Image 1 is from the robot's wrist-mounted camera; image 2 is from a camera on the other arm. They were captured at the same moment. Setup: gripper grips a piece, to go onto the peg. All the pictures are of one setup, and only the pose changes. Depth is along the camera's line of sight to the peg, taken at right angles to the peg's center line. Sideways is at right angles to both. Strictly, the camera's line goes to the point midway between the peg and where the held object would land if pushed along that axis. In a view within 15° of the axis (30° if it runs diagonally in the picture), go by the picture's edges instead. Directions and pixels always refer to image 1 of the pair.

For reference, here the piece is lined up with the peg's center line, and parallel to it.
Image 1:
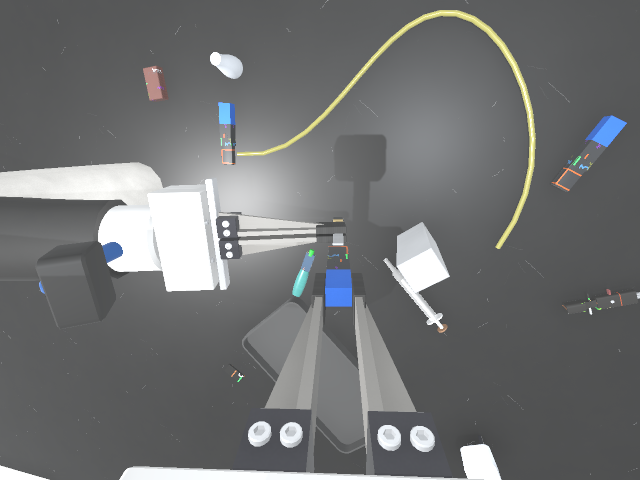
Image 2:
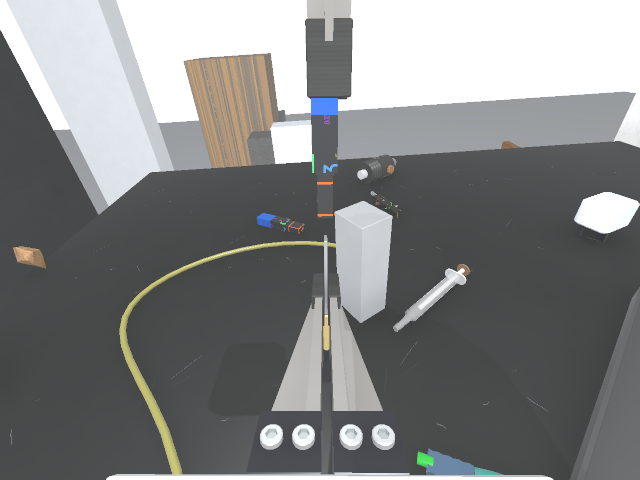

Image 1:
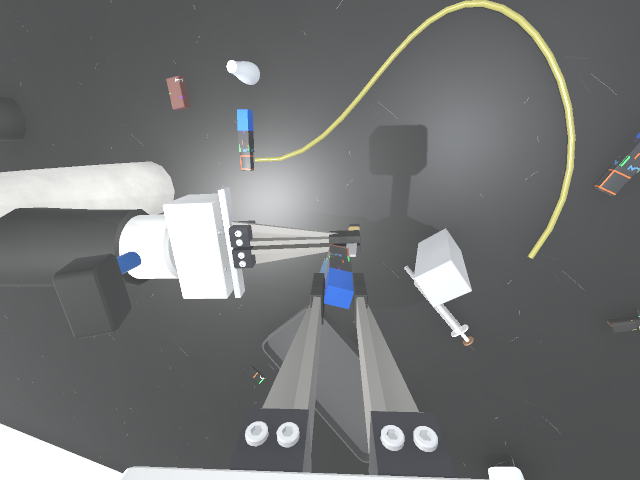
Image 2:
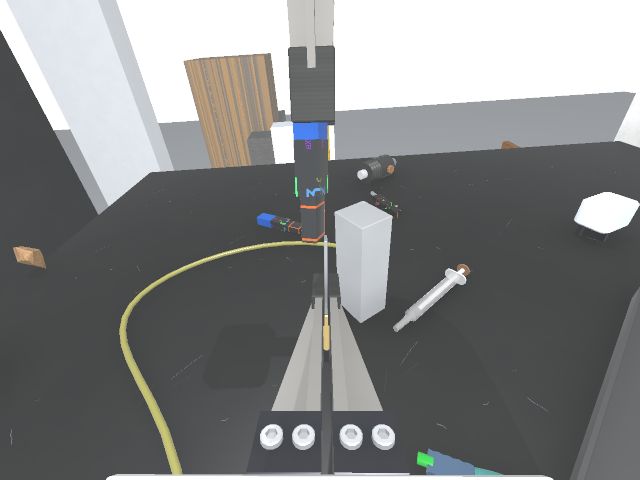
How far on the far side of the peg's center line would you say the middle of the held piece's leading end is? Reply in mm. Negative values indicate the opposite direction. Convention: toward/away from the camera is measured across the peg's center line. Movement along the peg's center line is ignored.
-3.7
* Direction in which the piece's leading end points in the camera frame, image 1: [0.05, -0.30, 0.95]

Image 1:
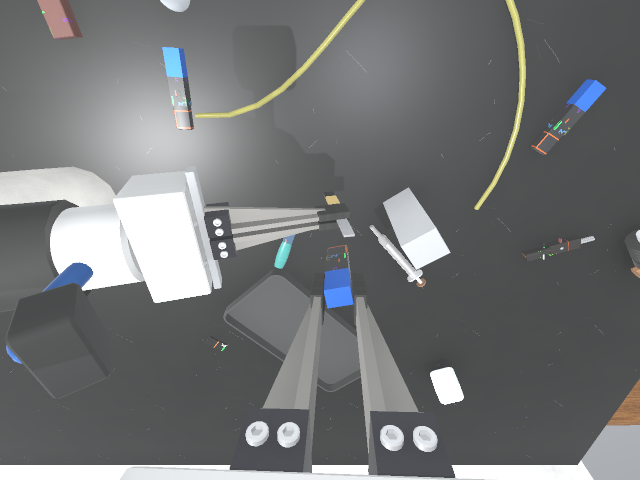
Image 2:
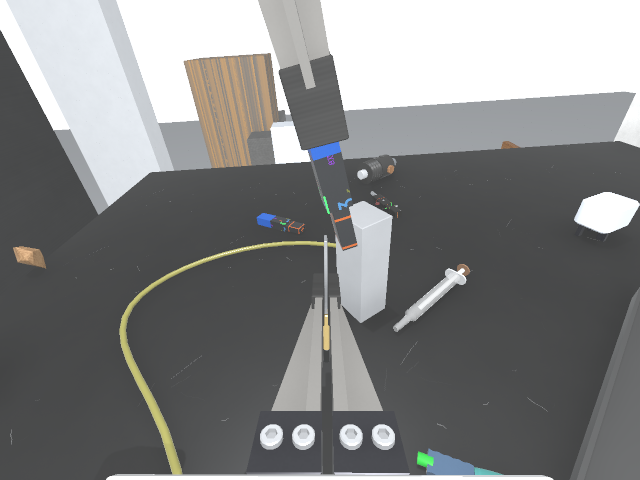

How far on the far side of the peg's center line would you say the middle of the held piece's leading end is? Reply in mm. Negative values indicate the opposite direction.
6.4
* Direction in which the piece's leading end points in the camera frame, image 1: [0.05, -0.30, 0.95]

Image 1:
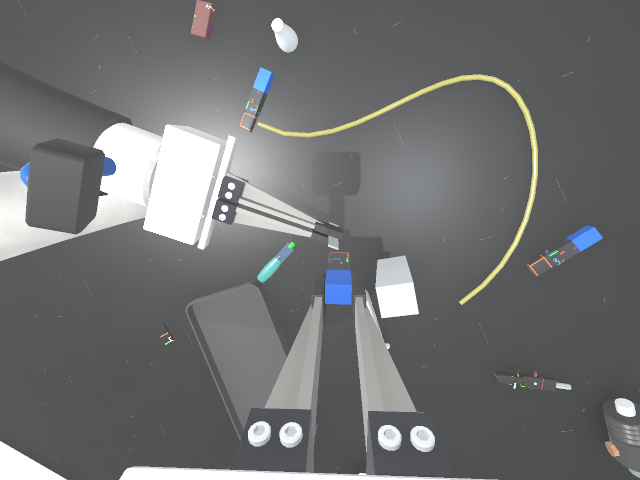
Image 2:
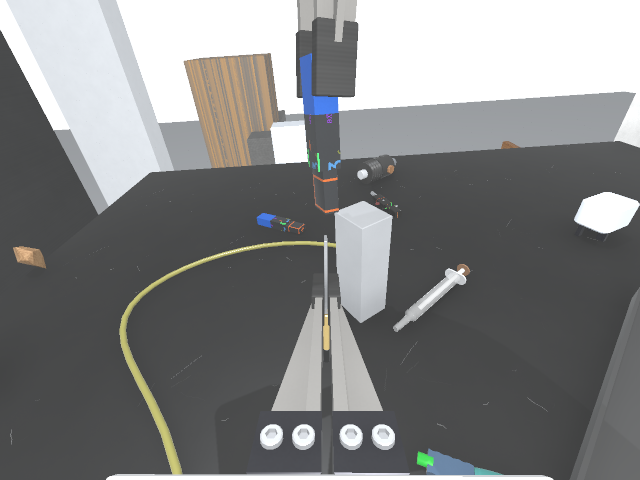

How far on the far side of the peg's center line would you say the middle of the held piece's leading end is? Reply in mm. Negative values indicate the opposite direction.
2.8
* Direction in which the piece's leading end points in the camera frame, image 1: [0.07, -0.21, 0.98]

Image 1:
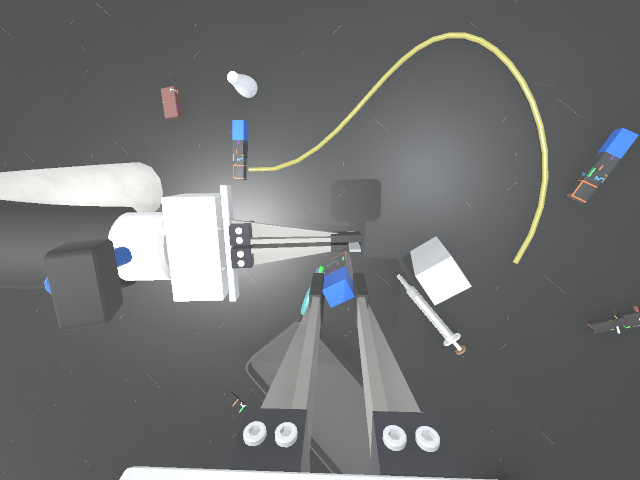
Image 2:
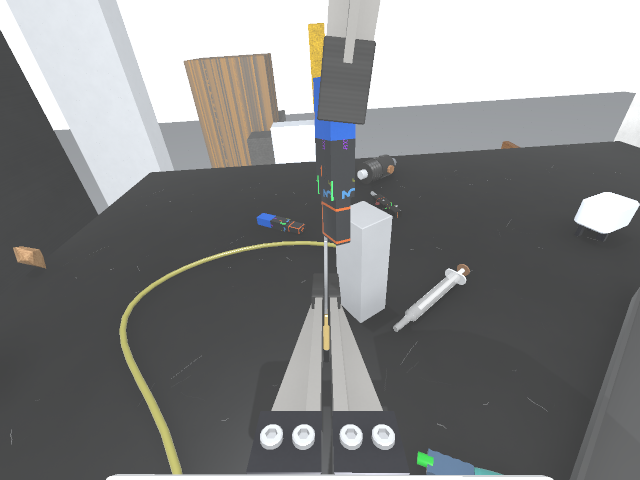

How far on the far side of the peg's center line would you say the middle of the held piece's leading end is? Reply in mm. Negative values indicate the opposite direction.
3.7
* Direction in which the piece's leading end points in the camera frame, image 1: [0.08, -0.18, 0.98]
